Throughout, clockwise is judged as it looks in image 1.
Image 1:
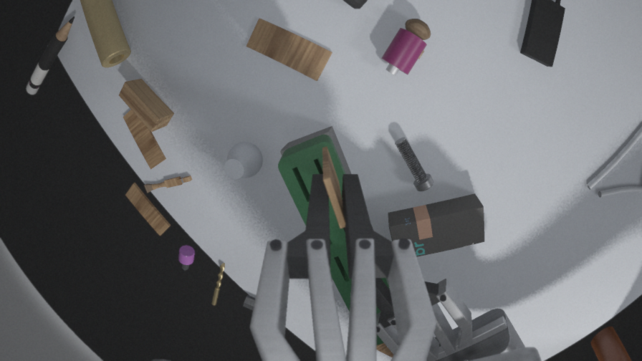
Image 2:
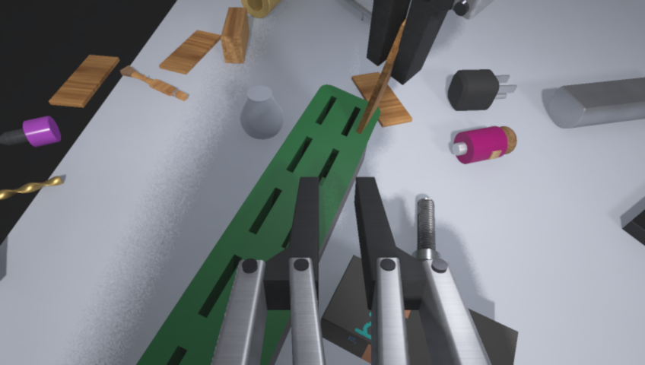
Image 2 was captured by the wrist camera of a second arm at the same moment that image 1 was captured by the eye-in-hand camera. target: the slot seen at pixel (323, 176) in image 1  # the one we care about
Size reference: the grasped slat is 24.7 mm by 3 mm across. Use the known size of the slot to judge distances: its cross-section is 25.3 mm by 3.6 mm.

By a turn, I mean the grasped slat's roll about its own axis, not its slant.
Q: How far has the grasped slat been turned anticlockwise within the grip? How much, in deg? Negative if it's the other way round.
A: 18.5
